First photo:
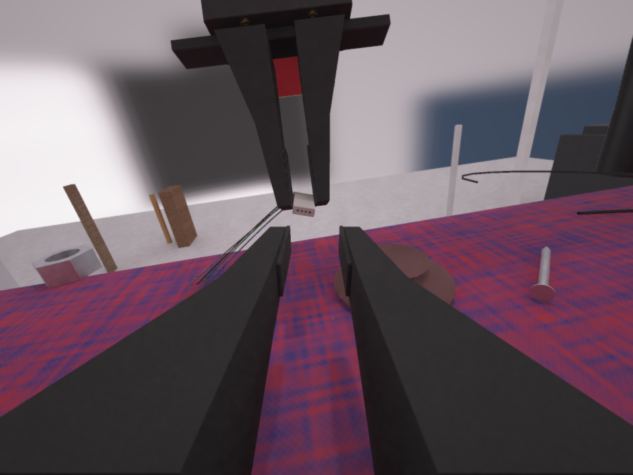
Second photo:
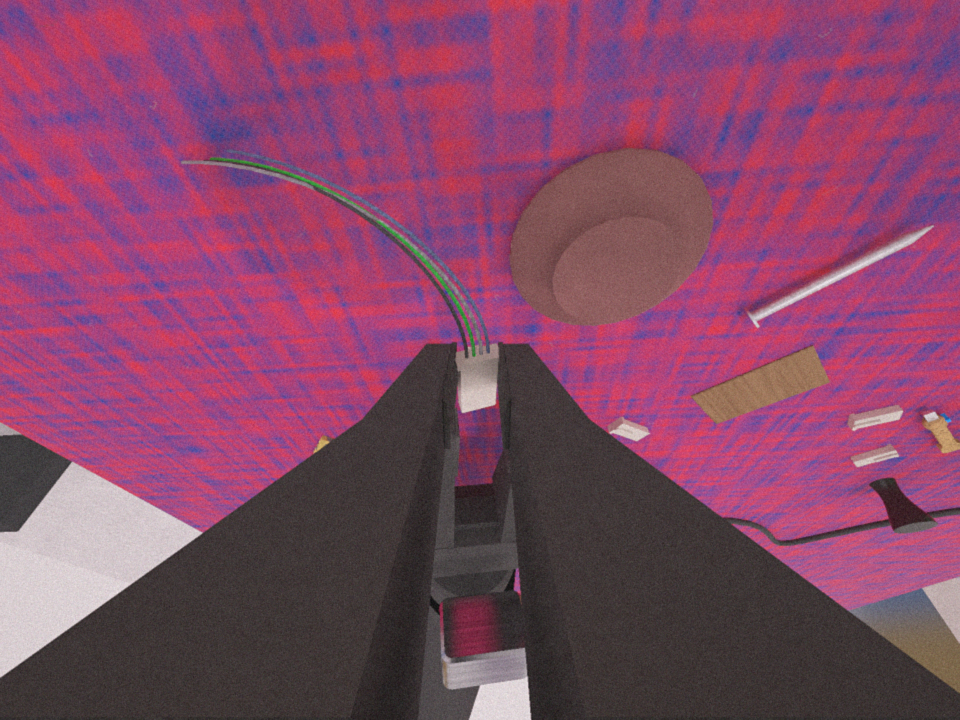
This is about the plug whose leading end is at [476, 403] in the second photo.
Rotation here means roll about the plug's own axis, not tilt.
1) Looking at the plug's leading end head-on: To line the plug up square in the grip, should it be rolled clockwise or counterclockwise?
counterclockwise

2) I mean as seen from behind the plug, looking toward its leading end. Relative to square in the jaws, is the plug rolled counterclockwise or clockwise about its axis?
counterclockwise
